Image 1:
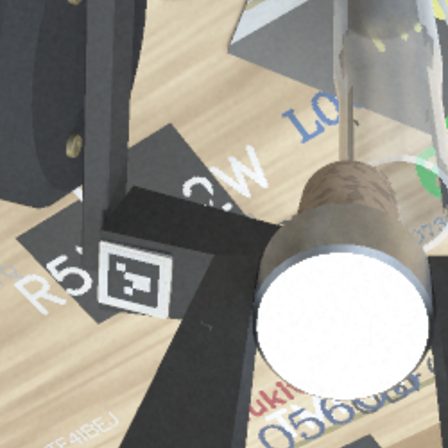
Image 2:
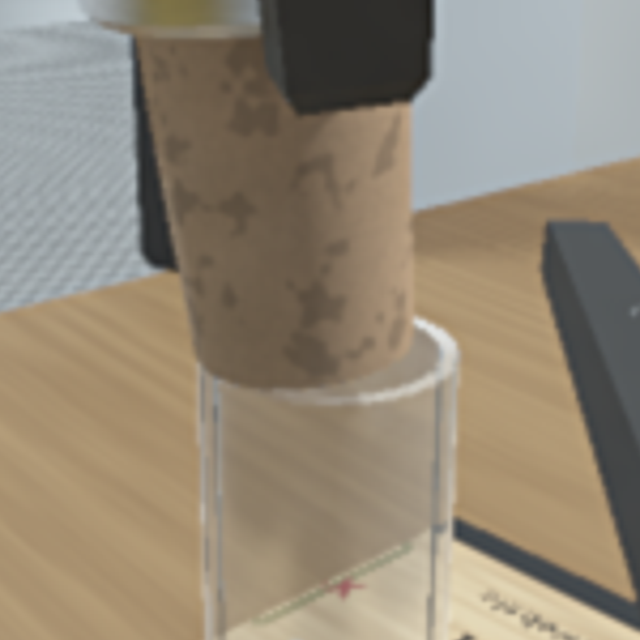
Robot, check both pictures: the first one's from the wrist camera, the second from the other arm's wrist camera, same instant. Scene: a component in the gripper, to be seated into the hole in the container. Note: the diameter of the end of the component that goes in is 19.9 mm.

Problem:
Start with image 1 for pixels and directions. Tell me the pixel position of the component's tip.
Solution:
[348, 204]
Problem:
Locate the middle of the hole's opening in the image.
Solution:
[398, 207]
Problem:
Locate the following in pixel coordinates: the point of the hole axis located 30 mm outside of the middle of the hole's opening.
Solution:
[405, 300]
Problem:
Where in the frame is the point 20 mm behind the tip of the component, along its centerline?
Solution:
[346, 255]
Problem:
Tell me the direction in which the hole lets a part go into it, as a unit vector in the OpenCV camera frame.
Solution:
[0.00, -0.57, 0.82]
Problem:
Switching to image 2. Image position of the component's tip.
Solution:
[303, 340]
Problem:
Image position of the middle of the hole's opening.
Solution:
[327, 349]
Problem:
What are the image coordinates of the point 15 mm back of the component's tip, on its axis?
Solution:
[285, 162]
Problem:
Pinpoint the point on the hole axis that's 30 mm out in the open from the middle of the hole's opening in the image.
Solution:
[328, 7]
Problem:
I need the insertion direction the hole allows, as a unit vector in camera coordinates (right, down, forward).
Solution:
[0.01, 0.95, 0.32]
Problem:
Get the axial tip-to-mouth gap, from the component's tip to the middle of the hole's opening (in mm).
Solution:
4.9 mm
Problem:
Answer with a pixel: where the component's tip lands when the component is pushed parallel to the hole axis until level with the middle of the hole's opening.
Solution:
[303, 396]
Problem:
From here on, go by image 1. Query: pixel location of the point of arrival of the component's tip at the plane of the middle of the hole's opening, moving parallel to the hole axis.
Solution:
[348, 190]
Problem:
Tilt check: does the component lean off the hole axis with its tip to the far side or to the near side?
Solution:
Far side
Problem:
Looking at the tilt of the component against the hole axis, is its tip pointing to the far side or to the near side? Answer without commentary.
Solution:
Far side
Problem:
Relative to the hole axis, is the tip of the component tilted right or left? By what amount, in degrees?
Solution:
Right, 1°
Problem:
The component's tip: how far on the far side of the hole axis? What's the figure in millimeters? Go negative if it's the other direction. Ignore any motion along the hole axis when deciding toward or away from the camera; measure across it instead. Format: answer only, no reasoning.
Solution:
-4.3
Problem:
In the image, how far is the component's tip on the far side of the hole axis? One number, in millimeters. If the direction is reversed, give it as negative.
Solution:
-4.3
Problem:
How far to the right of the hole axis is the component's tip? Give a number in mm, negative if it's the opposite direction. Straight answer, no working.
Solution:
-9.3
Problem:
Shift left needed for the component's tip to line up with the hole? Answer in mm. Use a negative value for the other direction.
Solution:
-9.3
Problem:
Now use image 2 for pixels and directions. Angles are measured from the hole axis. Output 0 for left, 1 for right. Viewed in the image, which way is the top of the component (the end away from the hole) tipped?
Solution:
0
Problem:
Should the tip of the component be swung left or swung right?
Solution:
It should be swung left.
